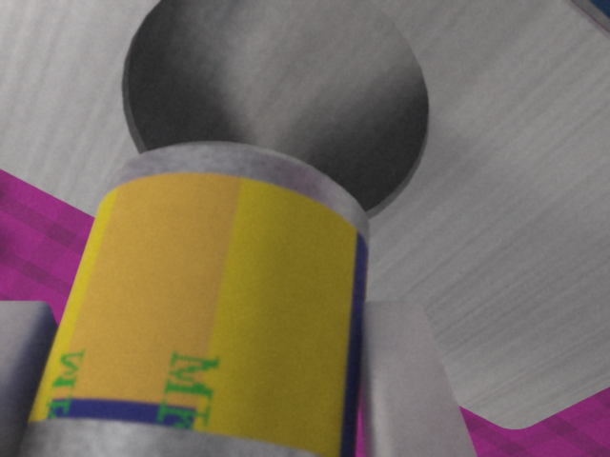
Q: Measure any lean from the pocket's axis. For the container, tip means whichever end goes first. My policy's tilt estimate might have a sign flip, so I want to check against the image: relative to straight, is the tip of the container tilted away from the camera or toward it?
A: The tip is tilted toward the camera.
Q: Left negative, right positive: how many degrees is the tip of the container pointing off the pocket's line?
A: -6°
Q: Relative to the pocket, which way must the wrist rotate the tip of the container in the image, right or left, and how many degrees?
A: Right, 6 degrees
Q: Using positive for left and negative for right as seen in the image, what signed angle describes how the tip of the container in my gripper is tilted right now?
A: 6°
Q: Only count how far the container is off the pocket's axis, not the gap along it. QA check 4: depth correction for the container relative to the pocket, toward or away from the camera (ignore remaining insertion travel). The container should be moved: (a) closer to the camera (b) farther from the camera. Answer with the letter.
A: a
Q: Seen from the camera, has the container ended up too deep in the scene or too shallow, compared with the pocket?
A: Too deep
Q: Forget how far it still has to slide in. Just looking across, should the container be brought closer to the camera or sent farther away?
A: closer
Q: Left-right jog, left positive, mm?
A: -0.6 mm
